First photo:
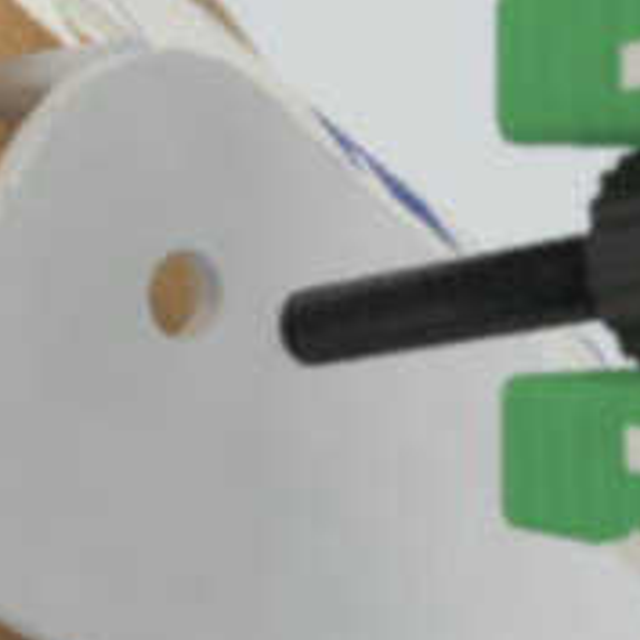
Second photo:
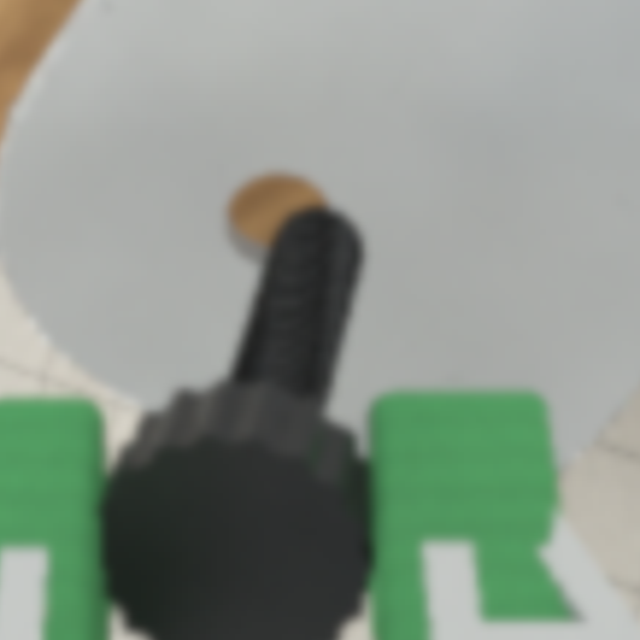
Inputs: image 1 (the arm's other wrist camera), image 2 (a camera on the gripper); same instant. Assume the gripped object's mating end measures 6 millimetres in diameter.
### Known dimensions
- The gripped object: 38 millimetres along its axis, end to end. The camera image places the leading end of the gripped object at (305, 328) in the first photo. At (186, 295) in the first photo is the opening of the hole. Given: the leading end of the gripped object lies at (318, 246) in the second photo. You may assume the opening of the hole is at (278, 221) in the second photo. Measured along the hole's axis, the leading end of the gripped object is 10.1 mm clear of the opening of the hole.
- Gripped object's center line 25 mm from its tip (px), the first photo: (570, 280)
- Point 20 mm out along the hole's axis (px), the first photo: (363, 296)
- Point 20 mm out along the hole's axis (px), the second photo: (281, 371)
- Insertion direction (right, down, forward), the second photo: [0.02, -0.40, 0.92]
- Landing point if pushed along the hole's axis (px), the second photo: (315, 176)
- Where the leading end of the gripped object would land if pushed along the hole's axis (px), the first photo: (220, 326)
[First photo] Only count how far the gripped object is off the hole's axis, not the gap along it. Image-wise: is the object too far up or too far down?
Too far down
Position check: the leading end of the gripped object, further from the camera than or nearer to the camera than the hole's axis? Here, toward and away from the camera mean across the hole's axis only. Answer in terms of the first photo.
Further
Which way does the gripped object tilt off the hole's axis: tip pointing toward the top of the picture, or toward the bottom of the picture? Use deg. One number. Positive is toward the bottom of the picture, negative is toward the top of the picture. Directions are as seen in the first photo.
8
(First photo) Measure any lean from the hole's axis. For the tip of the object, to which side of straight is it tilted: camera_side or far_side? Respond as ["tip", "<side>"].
["tip", "camera_side"]
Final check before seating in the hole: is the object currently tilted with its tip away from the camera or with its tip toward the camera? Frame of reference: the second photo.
It is tilted with its tip 2° away from the camera.
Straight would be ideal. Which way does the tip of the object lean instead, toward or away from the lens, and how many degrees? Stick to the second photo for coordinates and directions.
Away from the lens, 2°
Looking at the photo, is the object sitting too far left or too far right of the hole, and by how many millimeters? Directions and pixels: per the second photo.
Too far right, 2.6 mm
